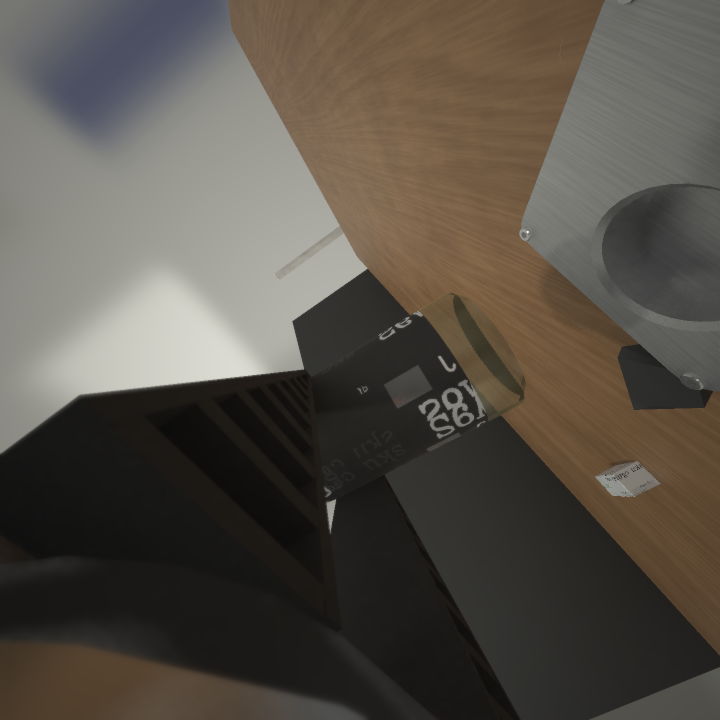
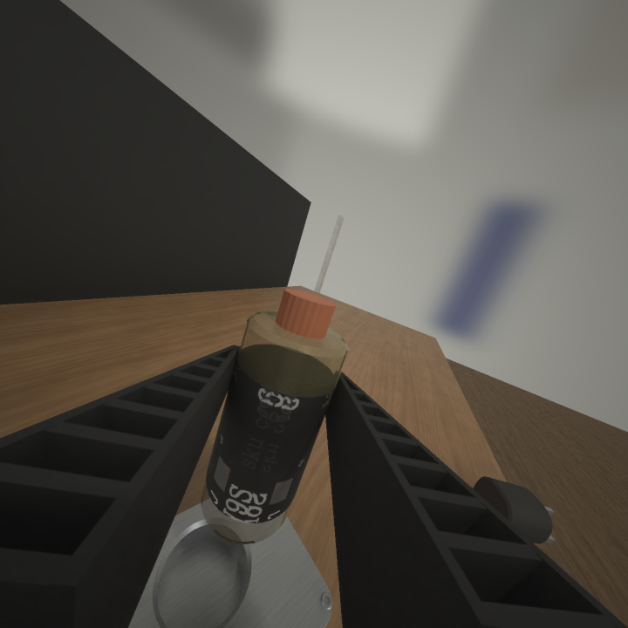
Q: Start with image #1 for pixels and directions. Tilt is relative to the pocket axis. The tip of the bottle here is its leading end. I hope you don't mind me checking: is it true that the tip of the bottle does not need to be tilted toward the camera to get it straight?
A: Yes
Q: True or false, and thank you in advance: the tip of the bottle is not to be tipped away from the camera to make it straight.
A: False
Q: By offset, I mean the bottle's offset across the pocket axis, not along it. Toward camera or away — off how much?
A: 3.9 mm toward the camera.
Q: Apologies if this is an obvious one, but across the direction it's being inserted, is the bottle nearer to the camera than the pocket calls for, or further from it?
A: nearer
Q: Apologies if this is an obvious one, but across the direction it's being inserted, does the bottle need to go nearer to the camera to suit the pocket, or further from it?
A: further
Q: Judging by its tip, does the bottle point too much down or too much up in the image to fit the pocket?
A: down
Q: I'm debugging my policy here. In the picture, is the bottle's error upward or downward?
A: Upward
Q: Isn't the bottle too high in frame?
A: Yes
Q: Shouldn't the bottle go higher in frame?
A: No
